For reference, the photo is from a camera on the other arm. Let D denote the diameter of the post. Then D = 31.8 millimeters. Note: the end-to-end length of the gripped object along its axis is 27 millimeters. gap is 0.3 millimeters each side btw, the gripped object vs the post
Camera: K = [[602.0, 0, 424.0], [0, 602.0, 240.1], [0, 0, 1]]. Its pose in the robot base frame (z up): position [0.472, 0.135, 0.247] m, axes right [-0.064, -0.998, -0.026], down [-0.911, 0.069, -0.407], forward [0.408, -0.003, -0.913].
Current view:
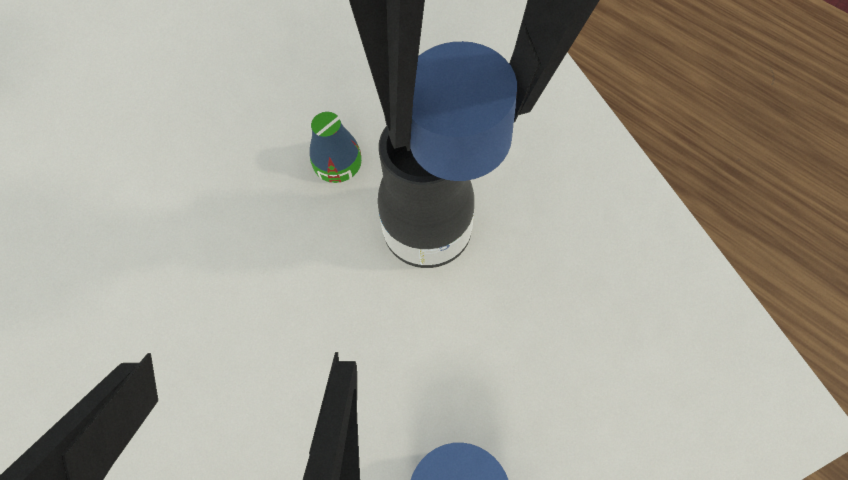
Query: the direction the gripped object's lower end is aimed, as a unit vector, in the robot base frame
[0.01, -0.05, -1.00]

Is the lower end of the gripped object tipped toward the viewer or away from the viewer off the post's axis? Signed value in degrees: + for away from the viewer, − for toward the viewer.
1

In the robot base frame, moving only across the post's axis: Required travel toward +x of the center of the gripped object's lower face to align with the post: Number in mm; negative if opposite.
1.3

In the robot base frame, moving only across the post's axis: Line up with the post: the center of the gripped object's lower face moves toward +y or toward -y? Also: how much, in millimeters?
+y, 12.8 mm

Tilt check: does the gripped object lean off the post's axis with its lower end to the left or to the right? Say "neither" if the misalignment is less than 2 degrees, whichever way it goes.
Right

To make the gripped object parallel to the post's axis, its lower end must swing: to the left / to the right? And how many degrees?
Left, 3 degrees

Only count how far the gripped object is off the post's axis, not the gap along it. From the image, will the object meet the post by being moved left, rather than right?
Yes

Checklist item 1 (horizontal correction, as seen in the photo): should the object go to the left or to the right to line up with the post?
Left

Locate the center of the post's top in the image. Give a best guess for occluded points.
x=423, y=144

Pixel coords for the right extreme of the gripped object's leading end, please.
x=511, y=134

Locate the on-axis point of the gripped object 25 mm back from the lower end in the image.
x=458, y=91

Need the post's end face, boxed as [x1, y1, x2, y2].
[380, 108, 466, 182]

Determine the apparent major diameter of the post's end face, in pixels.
86 px

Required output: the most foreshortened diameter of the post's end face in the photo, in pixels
73 px

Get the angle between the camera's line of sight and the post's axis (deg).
33 degrees

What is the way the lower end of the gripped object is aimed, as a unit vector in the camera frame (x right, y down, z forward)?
[0.08, 0.39, 0.92]

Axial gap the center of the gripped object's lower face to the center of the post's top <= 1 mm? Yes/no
No

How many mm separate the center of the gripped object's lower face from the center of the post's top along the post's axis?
5.5 mm

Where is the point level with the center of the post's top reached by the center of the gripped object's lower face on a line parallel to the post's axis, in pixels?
x=459, y=145

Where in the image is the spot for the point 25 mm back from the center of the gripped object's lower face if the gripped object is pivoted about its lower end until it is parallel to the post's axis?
x=462, y=89
